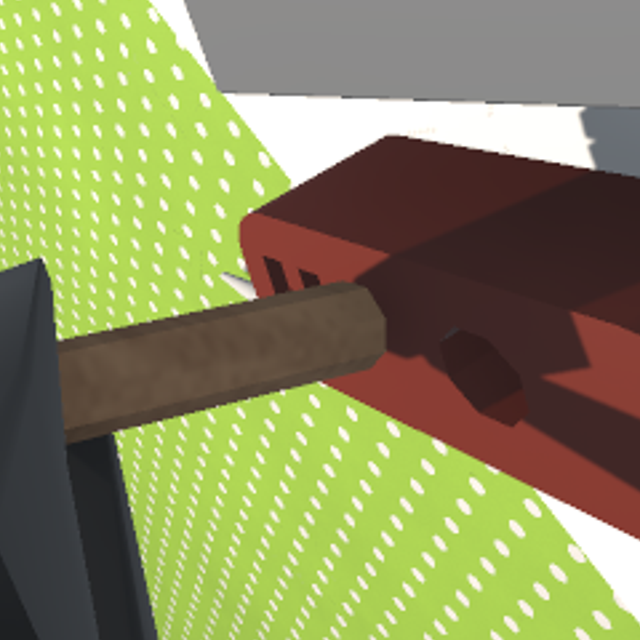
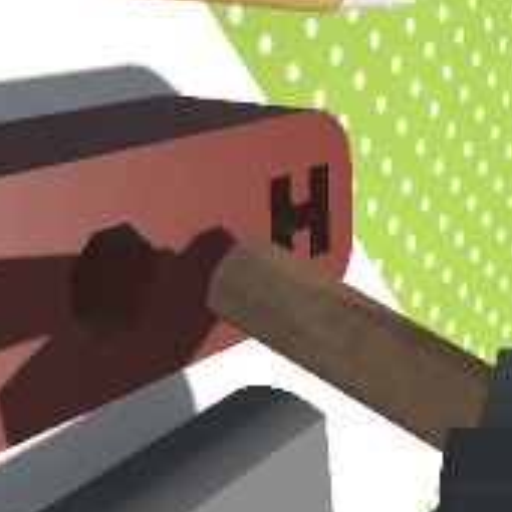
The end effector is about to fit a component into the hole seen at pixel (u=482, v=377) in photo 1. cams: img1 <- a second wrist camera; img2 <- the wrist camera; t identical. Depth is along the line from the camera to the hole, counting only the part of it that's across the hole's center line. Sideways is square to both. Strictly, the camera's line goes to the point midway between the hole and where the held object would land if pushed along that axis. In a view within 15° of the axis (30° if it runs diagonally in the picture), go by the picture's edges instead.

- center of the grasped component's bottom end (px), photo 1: [356, 324]
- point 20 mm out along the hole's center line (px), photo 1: [372, 451]
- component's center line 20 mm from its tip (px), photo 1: [245, 349]
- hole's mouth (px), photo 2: [114, 280]
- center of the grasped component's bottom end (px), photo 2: [238, 276]
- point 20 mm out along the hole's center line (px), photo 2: [234, 304]
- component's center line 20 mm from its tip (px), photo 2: [348, 339]
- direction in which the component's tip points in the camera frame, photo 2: [-0.84, -0.42, 0.35]
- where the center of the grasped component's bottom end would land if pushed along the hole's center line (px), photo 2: [219, 272]
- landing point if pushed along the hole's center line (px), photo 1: [374, 312]

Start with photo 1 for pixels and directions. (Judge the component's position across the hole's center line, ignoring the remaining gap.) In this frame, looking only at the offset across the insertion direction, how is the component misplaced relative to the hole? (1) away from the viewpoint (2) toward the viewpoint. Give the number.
1

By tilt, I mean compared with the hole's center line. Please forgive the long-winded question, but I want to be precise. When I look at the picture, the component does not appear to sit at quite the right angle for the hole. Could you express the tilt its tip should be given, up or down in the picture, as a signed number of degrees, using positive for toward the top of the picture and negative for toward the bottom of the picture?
+15°

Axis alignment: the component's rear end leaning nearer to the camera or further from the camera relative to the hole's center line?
nearer

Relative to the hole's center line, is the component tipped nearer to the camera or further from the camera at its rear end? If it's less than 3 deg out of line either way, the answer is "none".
nearer
